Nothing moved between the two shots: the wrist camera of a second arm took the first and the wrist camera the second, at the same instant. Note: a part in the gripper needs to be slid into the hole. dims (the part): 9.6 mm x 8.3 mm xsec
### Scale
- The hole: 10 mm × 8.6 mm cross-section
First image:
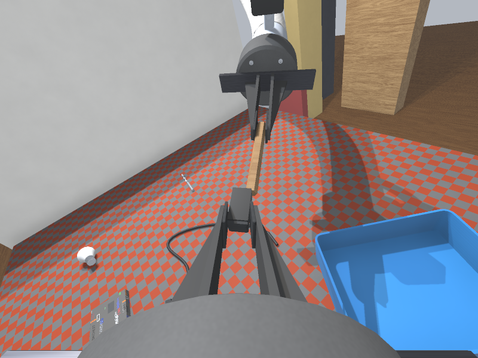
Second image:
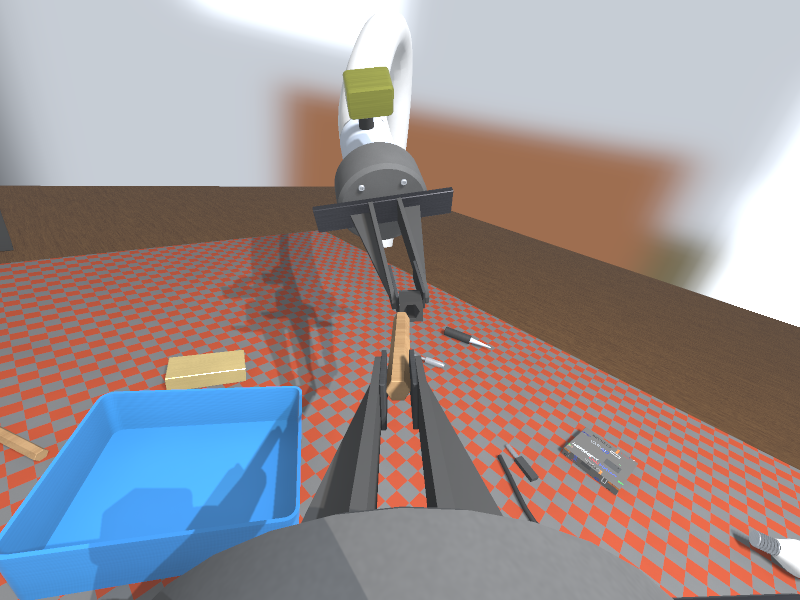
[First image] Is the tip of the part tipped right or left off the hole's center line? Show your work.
Tip at (251, 193)
50 mm back along its center line: (258, 147)
If it were straight, that would be at (256, 147)
The difference has a component of 2.0 px right
At about 1.08 px/mm, that's 2.0 / 1.08 = 1.9 mm
Its tail end leans asin(1.9 / 50) = 2° that way, so its tip points left
Final answer: left

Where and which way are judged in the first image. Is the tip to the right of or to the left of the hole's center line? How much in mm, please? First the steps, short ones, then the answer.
Tip at (251, 193), hole at (242, 192)
Gap along the axis ≈ 1.7 mm
Pushed straight in, it lands at (251, 195)
Its miss has a component of 8.5 px right
Scale that way ≈ 1.29 px/mm
Offset = 8.5 / 1.29 = 6.6 mm
Final answer: right, 6.6 mm

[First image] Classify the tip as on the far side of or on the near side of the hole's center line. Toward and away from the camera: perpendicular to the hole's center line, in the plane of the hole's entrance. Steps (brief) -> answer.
The first image: tip at (251, 193), hole at (242, 192)
The second image: tip at (401, 318), hole at (411, 312)
Let g be the gap along the axis, d the offset away from the first image's camera, and s the offset to the right in the first image
s ≈ 6.6 mm
In the first image it looks 0.3 mm out along the axis: 0.85 g - 0.53 d + 0.01 s = 0.3
In the second image it looks 3.0 mm out along the axis: 0.32 g + 0.95 d + 0.01 s = 3.0
Solving: g = 1.8 mm, d = 2.5 mm
Final answer: far side

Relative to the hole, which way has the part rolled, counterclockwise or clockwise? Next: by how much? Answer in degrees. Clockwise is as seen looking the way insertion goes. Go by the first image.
clockwise, 1°

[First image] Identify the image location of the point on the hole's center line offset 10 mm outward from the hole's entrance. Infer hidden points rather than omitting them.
(244, 181)

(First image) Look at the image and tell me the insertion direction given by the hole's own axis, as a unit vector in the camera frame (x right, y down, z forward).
[-0.13, 0.80, -0.58]

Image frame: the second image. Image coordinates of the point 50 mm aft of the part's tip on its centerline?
(399, 353)

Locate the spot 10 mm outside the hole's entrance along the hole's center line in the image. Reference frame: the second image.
(412, 317)

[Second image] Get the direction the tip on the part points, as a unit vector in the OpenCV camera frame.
[0.02, -0.28, 0.96]

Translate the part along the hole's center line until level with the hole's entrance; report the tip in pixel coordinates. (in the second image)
(401, 317)

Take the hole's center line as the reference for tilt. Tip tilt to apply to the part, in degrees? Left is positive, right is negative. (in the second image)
+2°

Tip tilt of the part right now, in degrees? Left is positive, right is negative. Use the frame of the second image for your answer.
-2°

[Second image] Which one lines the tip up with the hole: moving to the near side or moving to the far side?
near side

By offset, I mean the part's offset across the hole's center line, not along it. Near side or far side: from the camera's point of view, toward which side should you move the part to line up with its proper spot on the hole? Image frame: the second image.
Near side
